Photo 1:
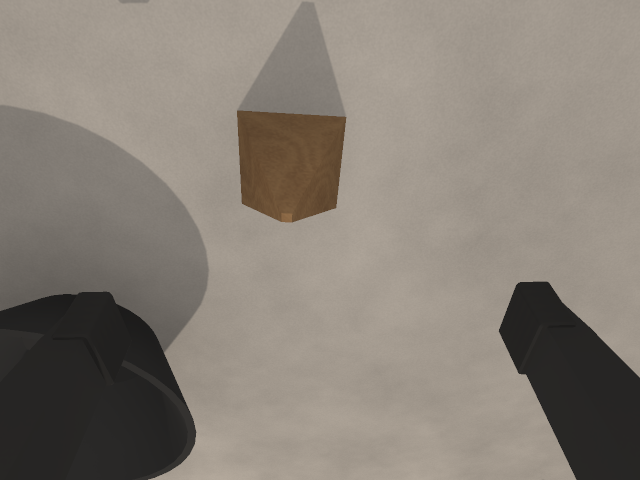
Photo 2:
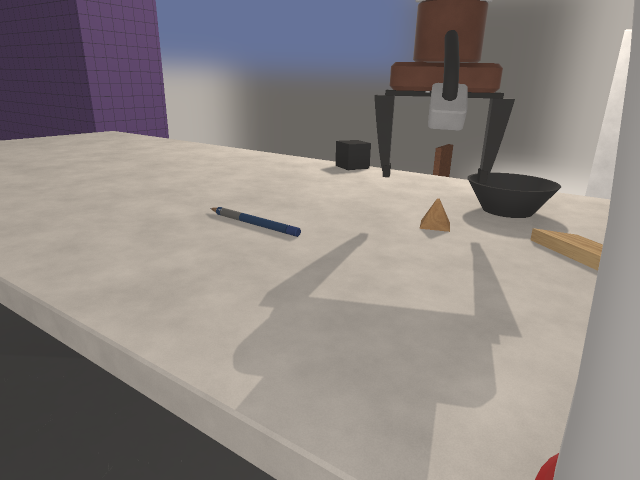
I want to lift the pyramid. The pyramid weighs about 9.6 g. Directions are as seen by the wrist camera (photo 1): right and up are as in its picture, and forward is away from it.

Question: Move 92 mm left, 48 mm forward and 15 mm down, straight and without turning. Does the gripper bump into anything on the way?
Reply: Yes.
